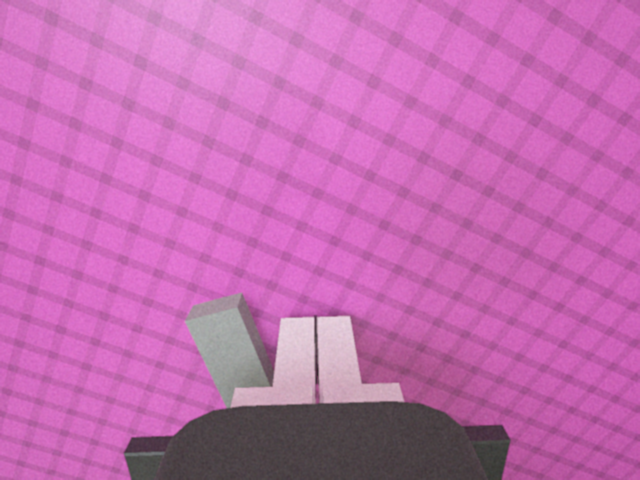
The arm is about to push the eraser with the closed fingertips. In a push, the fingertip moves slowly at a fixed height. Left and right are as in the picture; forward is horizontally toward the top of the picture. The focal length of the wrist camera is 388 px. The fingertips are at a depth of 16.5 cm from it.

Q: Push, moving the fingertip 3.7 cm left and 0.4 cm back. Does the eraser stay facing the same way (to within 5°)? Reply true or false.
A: false
